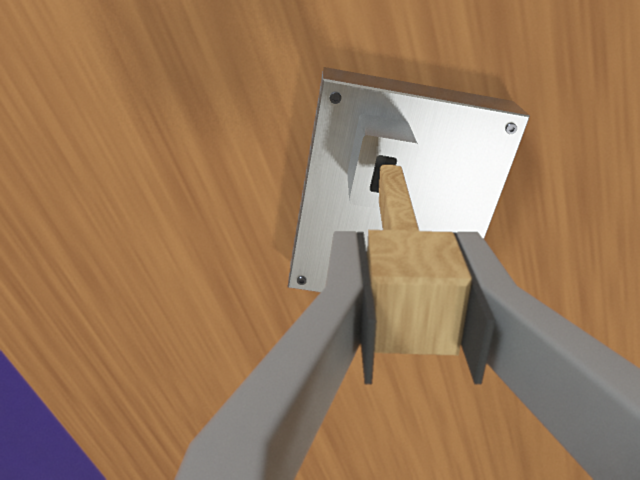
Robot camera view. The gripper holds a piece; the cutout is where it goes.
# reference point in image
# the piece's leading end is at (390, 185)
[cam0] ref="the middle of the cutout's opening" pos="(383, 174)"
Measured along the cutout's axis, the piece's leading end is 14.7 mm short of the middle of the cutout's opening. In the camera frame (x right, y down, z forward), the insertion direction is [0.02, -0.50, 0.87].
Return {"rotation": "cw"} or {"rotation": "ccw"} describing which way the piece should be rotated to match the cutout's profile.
{"rotation": "cw"}

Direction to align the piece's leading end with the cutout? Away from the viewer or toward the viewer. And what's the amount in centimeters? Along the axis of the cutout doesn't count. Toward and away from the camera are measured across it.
away, 0.2 cm

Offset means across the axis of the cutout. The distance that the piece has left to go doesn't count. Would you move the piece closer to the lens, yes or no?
No

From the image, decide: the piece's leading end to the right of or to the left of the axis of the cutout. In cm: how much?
right, 0.1 cm

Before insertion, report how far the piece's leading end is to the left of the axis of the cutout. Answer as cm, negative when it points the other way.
-0.1
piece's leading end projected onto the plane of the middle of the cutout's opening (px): (385, 167)
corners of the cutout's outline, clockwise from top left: (377, 154), (398, 157), (388, 194), (368, 191)
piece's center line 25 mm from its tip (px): (397, 221)

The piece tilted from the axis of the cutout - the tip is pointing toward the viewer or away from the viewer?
away
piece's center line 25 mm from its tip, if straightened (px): (399, 223)

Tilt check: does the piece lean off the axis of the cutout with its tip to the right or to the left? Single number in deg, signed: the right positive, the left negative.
+0.9
